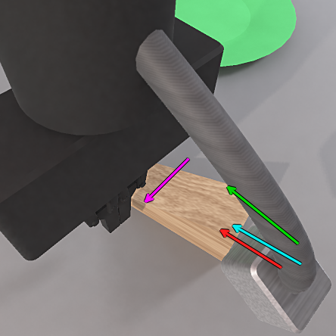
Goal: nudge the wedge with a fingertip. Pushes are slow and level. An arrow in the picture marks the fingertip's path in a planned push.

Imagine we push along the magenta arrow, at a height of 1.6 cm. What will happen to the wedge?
It slides, and turns counterclockwise by about 45° (seen from above).
